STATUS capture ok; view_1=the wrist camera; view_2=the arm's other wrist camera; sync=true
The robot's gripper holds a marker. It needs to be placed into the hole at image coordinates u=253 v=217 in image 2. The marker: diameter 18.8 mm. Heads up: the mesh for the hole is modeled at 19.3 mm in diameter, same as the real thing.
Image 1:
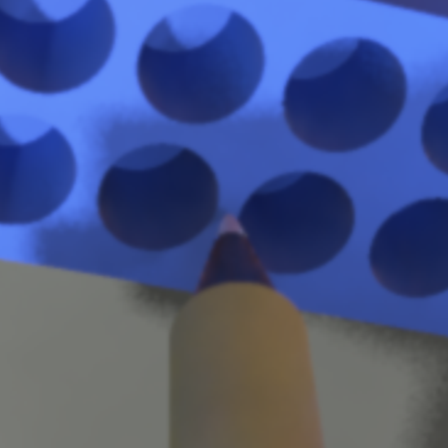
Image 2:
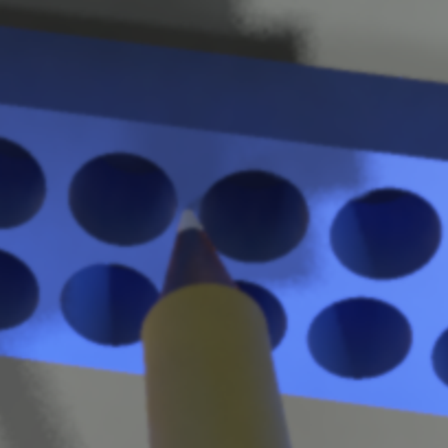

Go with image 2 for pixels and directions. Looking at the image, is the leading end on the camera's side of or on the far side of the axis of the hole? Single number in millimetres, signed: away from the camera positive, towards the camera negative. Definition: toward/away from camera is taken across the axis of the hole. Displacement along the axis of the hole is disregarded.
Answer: -1

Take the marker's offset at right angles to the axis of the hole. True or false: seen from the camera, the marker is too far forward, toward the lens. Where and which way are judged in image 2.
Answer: True

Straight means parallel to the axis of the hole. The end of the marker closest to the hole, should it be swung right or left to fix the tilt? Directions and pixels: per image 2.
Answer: It should be swung right.

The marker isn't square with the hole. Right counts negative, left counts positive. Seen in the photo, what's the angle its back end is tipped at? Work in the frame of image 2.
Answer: -8°

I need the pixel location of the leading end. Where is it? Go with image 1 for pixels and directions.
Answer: (229, 219)

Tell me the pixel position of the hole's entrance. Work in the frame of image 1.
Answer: (158, 198)

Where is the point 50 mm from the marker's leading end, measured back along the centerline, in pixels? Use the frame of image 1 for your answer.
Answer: (243, 414)

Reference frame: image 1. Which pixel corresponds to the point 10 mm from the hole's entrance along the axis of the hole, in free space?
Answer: (166, 232)

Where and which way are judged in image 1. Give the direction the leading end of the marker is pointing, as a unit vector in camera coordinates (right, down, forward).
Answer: [0.02, -0.51, 0.86]

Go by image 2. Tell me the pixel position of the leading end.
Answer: (187, 214)

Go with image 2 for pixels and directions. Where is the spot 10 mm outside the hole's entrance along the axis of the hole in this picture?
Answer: (252, 248)

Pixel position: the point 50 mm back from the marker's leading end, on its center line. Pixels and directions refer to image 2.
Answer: (213, 405)

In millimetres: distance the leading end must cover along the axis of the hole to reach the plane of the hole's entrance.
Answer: 2 mm

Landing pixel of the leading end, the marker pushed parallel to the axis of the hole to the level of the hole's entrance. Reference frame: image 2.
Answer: (188, 207)

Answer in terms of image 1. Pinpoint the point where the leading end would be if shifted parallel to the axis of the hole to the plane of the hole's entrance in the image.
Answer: (226, 212)
